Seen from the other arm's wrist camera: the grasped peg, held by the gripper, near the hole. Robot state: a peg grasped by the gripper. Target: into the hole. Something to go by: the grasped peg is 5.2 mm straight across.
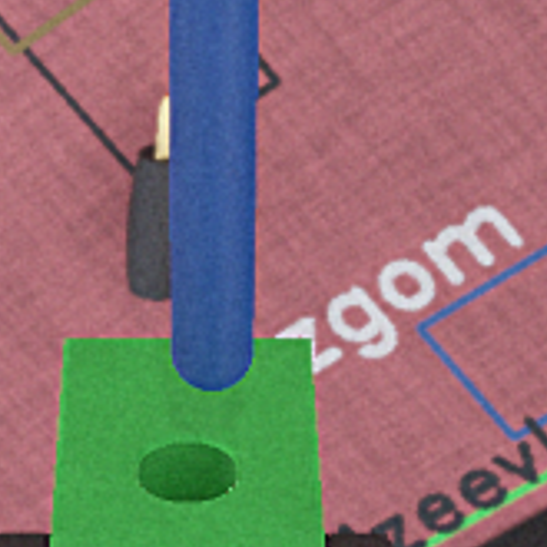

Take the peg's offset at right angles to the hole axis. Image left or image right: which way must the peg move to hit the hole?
Image left
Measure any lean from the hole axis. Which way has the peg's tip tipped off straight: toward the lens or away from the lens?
Away from the lens, by 2°.
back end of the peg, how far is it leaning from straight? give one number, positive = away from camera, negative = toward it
-2°
